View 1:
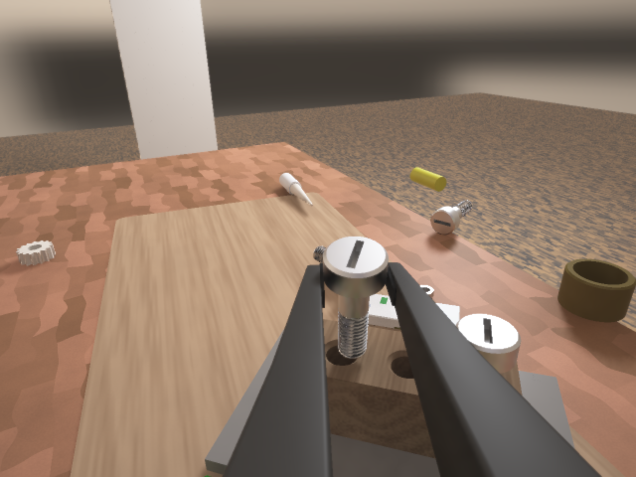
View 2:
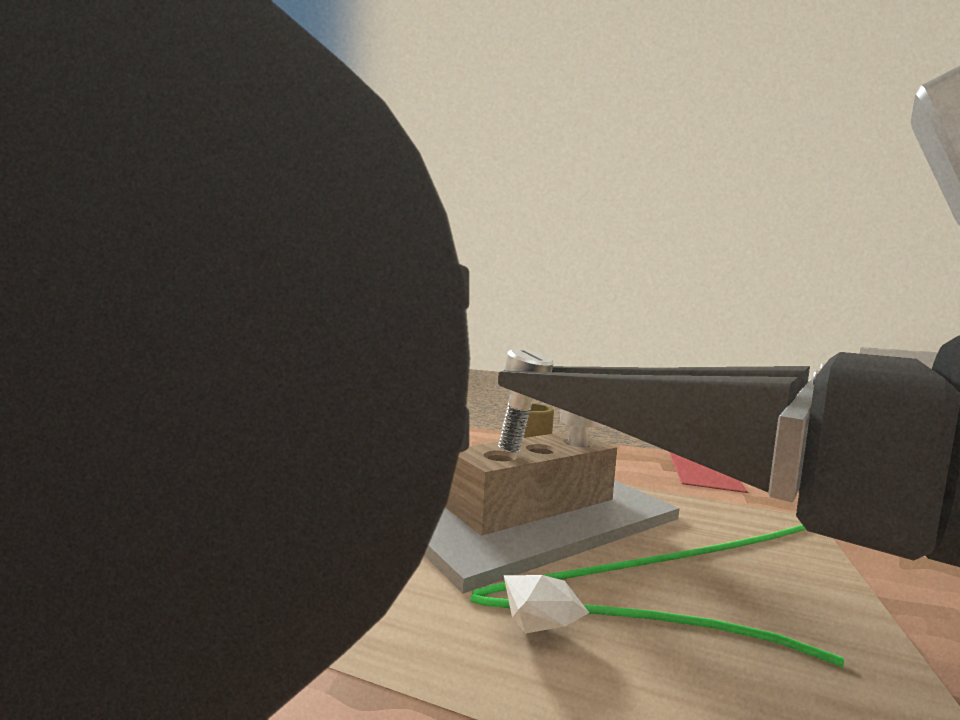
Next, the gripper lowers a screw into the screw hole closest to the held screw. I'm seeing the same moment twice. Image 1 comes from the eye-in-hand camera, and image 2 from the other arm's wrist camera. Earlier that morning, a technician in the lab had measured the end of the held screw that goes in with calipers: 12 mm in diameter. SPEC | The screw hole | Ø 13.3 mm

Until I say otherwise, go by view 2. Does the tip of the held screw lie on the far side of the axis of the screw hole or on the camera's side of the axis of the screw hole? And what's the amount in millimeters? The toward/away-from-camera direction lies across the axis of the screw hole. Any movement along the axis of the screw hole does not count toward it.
far side, 2 mm

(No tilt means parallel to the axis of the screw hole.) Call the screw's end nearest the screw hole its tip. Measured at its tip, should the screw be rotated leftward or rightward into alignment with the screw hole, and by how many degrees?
Rightward, 9°

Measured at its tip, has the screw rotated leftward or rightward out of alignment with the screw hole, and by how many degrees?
Leftward, 9°

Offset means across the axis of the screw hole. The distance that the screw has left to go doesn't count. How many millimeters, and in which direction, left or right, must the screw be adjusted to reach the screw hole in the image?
4 mm, left

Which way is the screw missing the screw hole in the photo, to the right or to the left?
It's missing it to the right.

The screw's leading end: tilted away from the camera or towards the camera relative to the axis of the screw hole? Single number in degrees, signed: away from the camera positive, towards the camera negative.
7

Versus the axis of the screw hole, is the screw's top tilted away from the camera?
no

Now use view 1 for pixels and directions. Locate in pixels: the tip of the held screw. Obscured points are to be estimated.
(352, 347)

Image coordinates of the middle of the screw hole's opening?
(341, 351)

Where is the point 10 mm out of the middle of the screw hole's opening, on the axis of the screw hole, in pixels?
(341, 332)

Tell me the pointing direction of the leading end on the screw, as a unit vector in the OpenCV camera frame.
[0.02, 0.80, 0.60]

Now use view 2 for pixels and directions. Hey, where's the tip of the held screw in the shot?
(509, 448)

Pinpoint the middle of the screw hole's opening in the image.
(500, 455)

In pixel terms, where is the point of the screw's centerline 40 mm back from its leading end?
(526, 374)

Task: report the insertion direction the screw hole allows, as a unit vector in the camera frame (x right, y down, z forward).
[-0.06, 0.99, 0.12]

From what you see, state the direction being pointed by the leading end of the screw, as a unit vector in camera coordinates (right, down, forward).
[-0.21, 0.95, 0.24]

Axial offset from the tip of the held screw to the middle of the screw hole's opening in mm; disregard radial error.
4 mm

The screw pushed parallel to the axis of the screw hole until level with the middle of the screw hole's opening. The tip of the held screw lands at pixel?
(508, 455)

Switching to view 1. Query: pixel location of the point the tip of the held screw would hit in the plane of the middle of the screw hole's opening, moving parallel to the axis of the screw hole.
(351, 354)
